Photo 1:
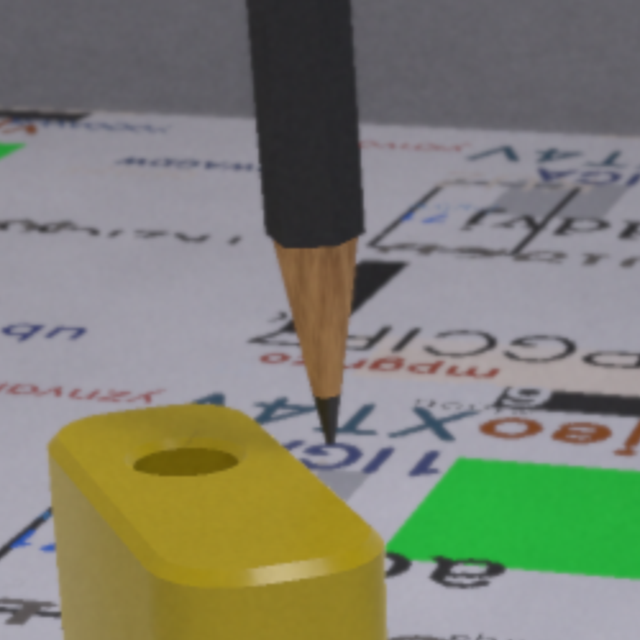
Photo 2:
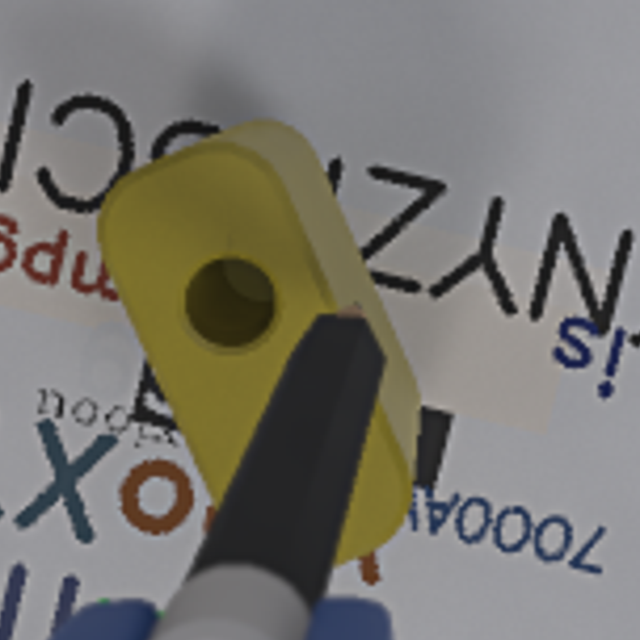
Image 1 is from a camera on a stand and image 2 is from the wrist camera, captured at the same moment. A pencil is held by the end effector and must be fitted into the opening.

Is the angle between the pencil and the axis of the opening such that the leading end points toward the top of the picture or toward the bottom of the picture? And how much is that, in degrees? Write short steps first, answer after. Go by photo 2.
Leading end at [356, 307]
50 mm back along its center line: [312, 428]
If it were straight, that would be at [327, 390]
The difference has a component of 38.2 px toward the bottom of the picture
At about 10.49 px/mm, that's 38.2 / 10.49 = 3.6 mm
Its rear end leans asin(3.6 / 50) = 4° that way, so its leading end points toward the top of the picture
Final answer: 4° up
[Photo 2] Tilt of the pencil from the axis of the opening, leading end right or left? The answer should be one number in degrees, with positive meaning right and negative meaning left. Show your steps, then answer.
Leading end at [356, 307]
50 mm back along its center line: [312, 428]
If it were straight, that would be at [327, 390]
The difference has a component of 15.1 px left
At about 10.77 px/mm, that's 15.1 / 10.77 = 1.4 mm
Its rear end leans asin(1.4 / 50) = 2° that way, so its leading end points right
Final answer: +2
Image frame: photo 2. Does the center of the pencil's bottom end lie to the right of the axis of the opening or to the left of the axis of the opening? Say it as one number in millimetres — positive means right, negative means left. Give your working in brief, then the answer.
Leading end at [356, 307], opening at [229, 303]
Gap along the axis ≈ 1.5 mm
Pushed straight in, it lands at [357, 305]
Its miss has a component of 127.7 px right
Scale that way ≈ 8.26 px/mm
Offset = 127.7 / 8.26 = 15.5 mm
Final answer: +15.5
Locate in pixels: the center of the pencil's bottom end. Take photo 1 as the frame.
[330, 442]
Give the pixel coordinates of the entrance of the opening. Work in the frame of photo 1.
[185, 456]
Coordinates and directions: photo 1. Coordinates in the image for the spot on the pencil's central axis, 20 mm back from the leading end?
[317, 261]
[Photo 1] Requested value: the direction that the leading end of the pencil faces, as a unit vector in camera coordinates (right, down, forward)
[0.03, 0.87, 0.49]
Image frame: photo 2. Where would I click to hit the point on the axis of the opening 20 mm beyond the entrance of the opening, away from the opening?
[206, 331]
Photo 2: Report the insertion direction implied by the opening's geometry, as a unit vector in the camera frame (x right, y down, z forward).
[-0.04, -0.09, 1.00]
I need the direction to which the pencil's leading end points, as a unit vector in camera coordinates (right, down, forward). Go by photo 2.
[-0.02, -0.16, 0.99]
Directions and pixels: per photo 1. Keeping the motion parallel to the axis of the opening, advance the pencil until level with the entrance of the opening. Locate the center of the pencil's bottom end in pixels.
[331, 456]
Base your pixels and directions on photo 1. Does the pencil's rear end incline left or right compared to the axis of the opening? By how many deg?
2° left
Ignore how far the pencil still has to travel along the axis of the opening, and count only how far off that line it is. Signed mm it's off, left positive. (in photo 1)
-15.4 mm
